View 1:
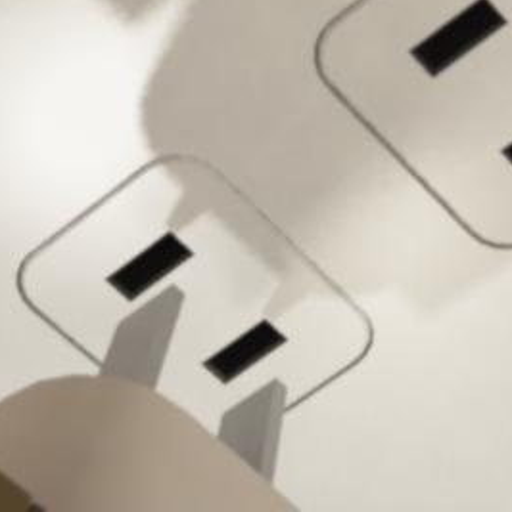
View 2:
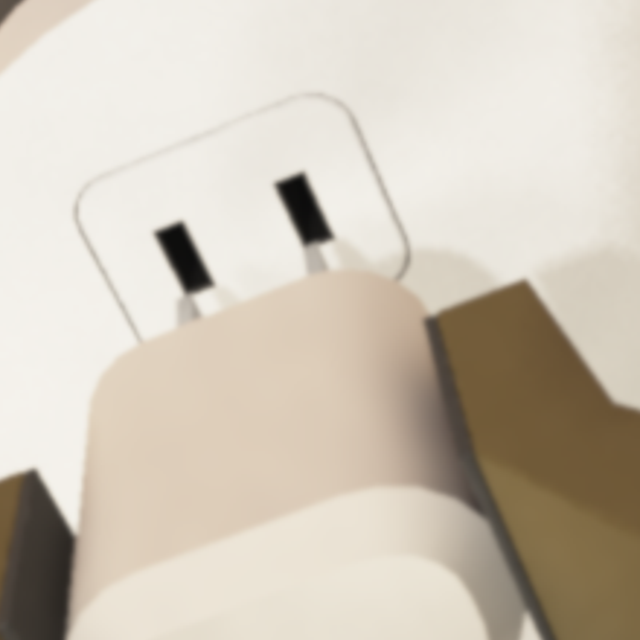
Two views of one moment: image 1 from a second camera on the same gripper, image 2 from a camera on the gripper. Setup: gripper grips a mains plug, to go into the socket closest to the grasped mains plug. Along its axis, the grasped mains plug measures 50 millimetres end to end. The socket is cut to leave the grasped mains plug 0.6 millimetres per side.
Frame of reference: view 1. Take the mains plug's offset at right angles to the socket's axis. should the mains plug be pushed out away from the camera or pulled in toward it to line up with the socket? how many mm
pushed out away from the camera, 2.2 mm

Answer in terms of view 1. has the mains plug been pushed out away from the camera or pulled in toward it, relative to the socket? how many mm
pulled in toward the camera, 2.2 mm

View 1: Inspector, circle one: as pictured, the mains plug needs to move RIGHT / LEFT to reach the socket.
Left

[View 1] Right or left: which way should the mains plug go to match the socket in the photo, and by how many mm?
Left, 1.5 mm

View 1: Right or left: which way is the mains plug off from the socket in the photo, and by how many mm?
Right, 1.5 mm
